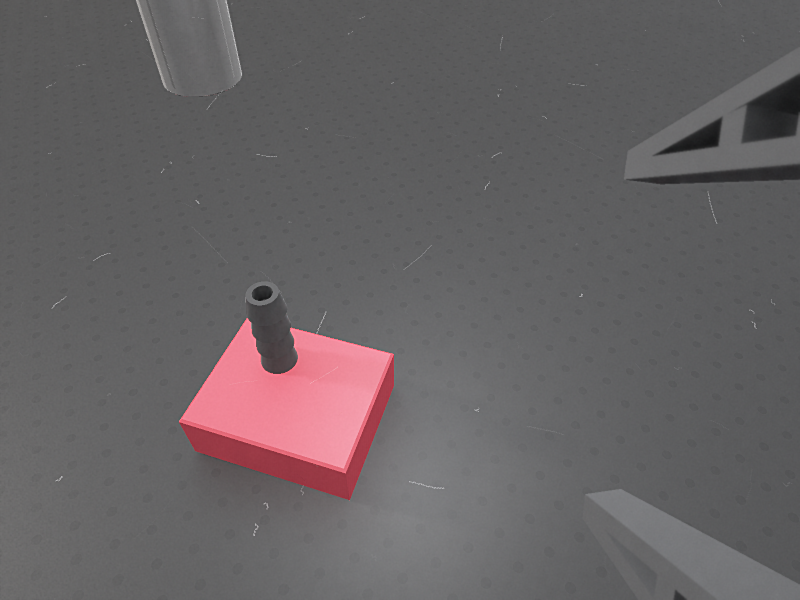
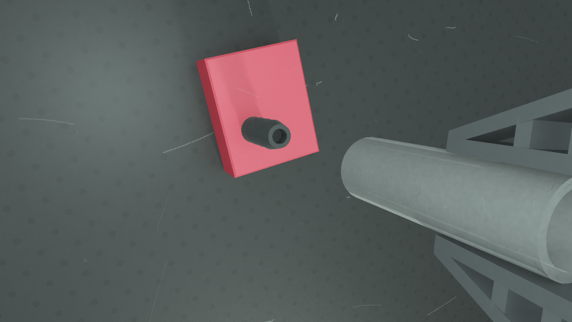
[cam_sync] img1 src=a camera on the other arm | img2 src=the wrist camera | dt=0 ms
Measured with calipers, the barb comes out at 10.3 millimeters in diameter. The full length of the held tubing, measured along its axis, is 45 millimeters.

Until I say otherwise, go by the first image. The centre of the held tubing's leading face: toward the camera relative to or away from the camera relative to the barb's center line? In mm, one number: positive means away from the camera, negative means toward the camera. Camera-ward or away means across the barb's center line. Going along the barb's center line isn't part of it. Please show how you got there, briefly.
The first image: leading end at (203, 79), barb at (262, 293)
The second image: leading end at (367, 168), barb at (279, 136)
Let g be the gap along the axis, d the offset away from the first image's camera, and s the offset to the right in the first image
s ≈ -0.4 mm
In the first image it looks 38.9 mm out along the axis: 0.7 g + 0.71 d = 38.9
In the second image it looks 1.9 mm across the axis (down is positive): 0.91 d - 0.4 s = 1.9
Solving: g = 53.6 mm, d = 1.9 mm
Final answer: 1.9
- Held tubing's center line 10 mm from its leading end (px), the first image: (187, 19)
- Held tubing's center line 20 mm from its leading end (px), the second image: (432, 187)
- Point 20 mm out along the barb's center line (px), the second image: (305, 142)
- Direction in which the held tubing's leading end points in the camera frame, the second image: [-0.38, -0.15, 0.91]
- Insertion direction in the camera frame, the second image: [-0.38, -0.15, 0.91]
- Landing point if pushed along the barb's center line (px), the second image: (277, 141)
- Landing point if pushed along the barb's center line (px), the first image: (259, 288)
